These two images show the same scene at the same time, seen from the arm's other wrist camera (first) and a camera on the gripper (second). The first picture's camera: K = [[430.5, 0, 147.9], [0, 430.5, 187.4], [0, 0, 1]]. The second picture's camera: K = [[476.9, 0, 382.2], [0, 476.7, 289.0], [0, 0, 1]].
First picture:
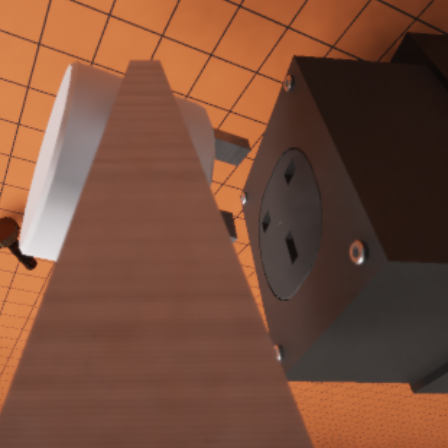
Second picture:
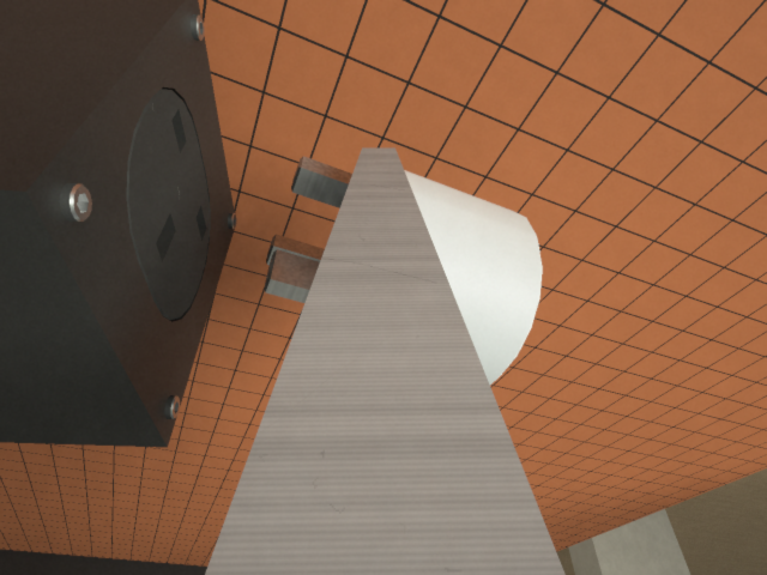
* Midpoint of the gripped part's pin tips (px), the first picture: (227, 207)
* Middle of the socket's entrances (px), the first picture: (284, 224)
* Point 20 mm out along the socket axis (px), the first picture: (213, 221)
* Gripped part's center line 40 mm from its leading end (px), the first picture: (79, 166)
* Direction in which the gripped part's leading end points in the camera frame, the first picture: [0.92, 0.25, 0.31]
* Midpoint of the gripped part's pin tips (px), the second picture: (274, 243)
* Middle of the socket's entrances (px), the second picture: (178, 210)
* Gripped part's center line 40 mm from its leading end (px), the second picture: (449, 296)
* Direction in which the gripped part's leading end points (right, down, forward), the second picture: [-0.92, -0.27, -0.29]
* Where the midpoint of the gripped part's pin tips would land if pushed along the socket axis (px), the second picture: (185, 238)
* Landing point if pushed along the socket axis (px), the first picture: (293, 210)

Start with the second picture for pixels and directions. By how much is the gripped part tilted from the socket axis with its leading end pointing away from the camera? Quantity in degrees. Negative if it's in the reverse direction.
-12

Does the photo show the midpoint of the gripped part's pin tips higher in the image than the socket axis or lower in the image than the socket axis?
Lower

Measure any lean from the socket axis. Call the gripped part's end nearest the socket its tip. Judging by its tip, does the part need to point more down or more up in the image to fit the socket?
down

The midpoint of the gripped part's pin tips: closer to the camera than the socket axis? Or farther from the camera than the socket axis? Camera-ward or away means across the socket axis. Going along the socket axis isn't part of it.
Farther

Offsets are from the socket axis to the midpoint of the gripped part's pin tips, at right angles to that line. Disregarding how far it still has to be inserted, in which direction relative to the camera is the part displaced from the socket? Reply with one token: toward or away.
away

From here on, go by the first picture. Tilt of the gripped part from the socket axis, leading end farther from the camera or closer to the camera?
Farther

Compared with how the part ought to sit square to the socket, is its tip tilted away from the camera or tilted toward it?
Away from the camera
